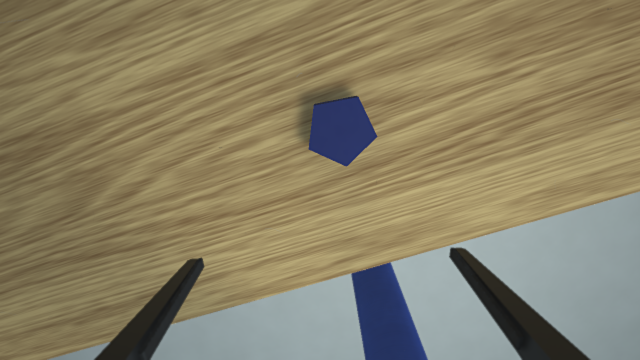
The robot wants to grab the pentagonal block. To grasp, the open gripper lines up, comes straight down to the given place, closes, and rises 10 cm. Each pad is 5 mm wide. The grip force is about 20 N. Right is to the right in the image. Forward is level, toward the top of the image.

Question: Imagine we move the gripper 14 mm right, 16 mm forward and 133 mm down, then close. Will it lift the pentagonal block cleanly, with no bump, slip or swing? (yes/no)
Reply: no

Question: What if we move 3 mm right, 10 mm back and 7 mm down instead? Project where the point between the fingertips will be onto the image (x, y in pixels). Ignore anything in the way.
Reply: (332, 265)

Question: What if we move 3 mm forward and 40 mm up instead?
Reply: (330, 339)

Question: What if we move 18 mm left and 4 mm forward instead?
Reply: (280, 249)

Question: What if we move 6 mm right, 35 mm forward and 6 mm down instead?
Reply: (342, 170)
